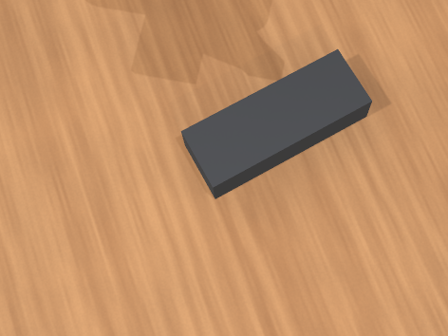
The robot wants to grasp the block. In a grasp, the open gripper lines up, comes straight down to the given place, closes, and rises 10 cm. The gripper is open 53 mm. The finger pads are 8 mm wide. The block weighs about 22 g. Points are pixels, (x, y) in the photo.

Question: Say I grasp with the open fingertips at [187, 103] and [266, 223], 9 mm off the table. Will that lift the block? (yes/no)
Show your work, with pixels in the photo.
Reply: Way in: clear.
The fingers overlap it by 7 mm from their tips.
Width at the pads: 23 mm
Once gripped, the pads press on it head-on.
Weight: about 22 g
Center of mass: [276, 123], 23 mm horizontally from the middle of where it's gripped
The pads can hold that.
Answer: yes
